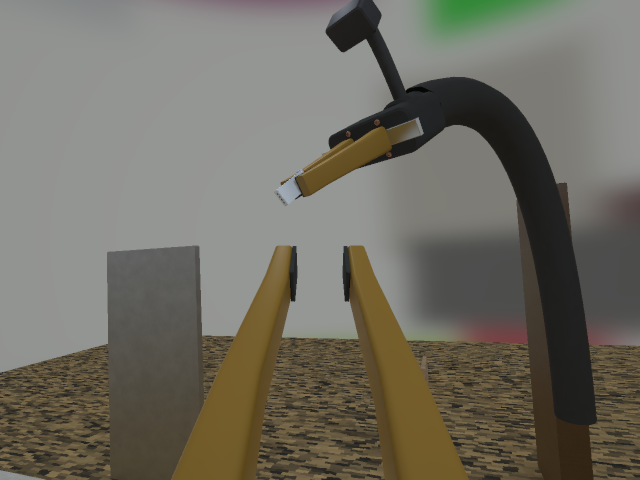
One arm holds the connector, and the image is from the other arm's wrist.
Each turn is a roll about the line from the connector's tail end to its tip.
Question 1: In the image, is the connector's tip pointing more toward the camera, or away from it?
toward

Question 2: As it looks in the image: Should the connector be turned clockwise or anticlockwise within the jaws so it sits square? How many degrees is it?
clockwise, 12 degrees

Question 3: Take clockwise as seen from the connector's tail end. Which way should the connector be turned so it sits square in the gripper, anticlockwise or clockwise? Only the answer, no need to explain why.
anticlockwise
